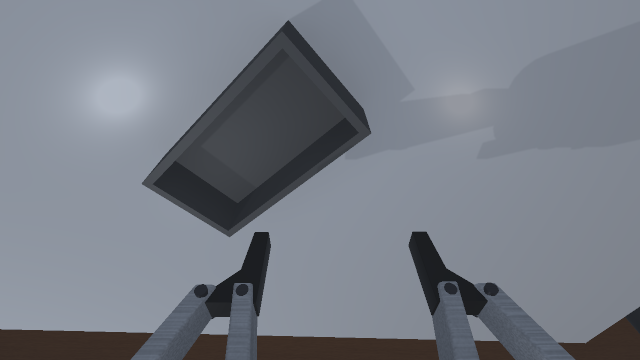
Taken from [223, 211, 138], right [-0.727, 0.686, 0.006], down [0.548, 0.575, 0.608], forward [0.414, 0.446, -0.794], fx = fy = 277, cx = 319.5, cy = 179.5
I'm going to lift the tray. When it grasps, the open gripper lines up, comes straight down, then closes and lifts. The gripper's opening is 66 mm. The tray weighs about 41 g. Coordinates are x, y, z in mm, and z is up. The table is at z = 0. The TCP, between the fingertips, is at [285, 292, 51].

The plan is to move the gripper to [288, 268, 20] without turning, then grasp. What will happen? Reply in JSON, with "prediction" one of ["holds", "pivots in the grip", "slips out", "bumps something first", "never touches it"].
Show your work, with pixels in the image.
Open fingertips: [240, 173] and [366, 173]
Their height above the table: 20 mm
Way in: clear.
The fingers overlap it by 7 mm from their tips.
Width at the pads: 16 mm
Once gripped, the pads press on it head-on.
Weight: about 41 g
Center of mass: [255, 142], 27 mm horizontally from the middle of where it's gripped
The pads can hold that.
Answer: {"prediction": "holds"}

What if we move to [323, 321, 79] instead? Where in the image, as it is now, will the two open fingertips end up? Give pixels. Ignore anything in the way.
[257, 346] and [390, 345]
